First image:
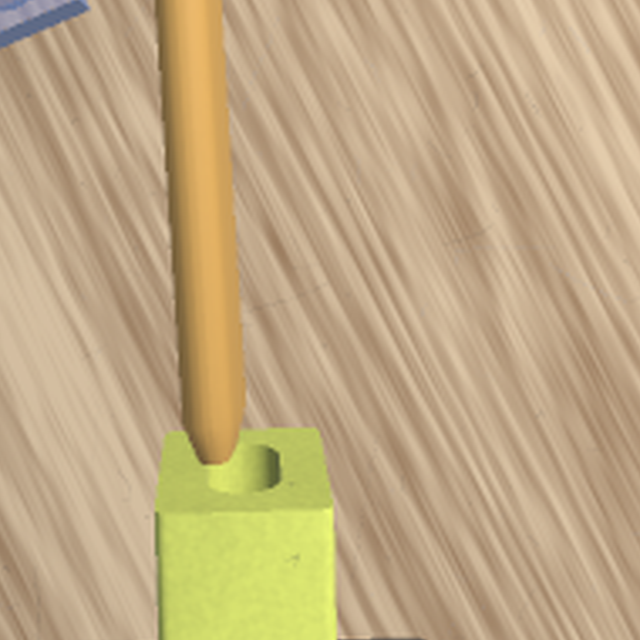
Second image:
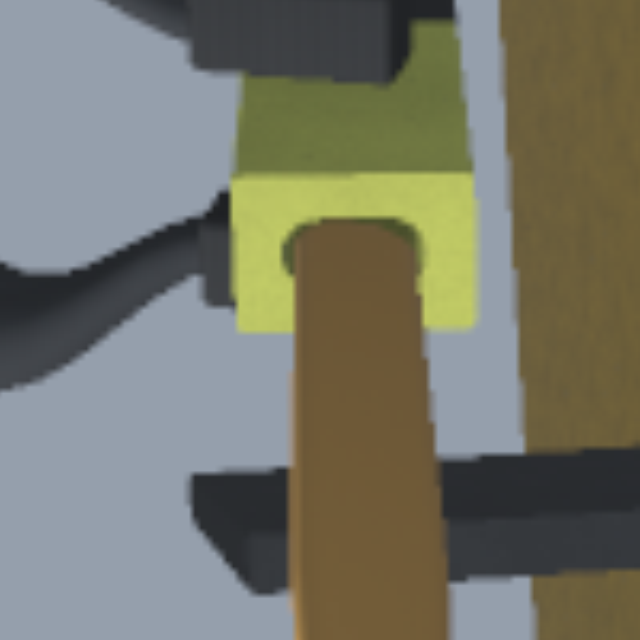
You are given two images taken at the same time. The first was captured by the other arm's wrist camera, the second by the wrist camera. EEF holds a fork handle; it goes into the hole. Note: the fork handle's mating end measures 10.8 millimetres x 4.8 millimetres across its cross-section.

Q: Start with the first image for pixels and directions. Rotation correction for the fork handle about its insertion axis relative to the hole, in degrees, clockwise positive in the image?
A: -11
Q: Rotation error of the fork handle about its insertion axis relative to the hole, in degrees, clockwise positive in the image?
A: +11
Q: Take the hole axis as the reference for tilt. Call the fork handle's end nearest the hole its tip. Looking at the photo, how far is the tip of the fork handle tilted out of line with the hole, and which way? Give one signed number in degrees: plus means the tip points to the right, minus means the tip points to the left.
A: 2°
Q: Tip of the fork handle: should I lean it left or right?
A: Left.
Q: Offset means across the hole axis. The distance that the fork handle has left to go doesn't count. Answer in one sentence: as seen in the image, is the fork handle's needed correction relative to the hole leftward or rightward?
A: Its needed correction is rightward.
